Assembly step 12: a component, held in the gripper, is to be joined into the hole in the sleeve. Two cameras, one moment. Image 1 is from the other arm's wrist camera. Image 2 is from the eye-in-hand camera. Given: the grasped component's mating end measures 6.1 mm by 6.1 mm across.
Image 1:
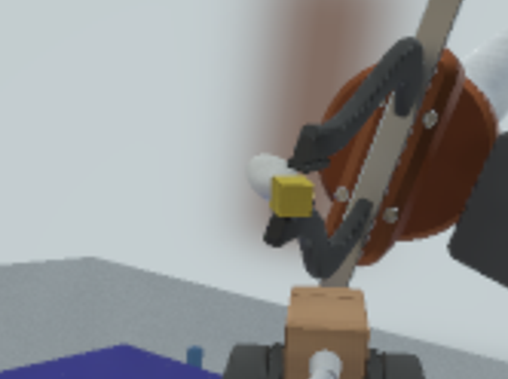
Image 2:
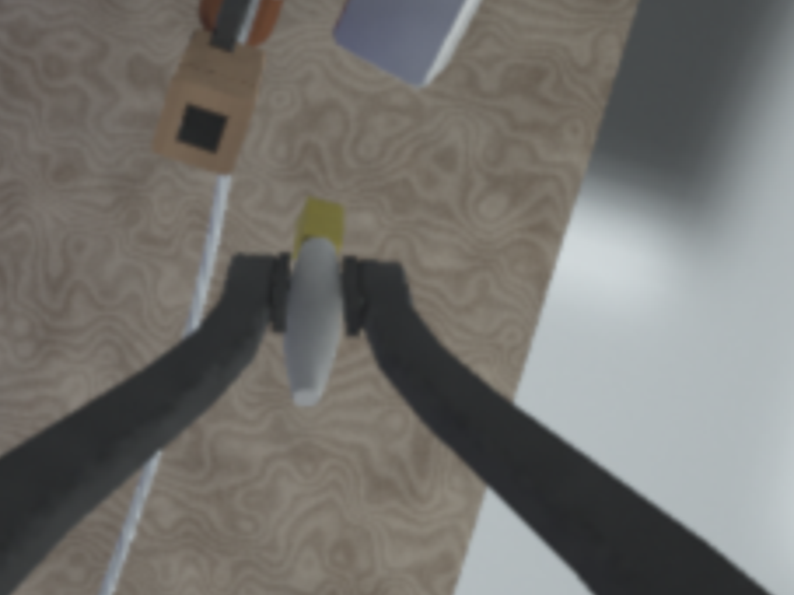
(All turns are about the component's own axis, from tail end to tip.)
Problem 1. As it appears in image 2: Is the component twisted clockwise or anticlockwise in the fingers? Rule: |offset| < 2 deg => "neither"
Clockwise

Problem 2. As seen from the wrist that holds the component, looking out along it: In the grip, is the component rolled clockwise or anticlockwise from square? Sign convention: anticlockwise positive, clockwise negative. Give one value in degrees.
-15.4

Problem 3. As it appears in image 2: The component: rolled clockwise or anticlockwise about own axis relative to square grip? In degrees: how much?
Clockwise, 15.4 deg

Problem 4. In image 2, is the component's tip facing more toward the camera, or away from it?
Away
